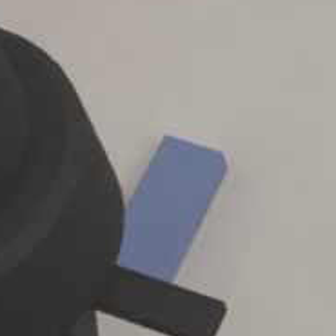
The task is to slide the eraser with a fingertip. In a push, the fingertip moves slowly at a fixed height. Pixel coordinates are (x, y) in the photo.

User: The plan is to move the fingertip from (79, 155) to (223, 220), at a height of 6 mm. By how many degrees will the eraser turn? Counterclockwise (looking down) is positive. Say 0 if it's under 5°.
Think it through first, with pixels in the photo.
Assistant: In the photo, it goes mostly right.
The center of mass is at (162, 218).
The push's line passes above the center of mass.
Pushing right, above the center of mass, turns it clockwise.
Answer: -58
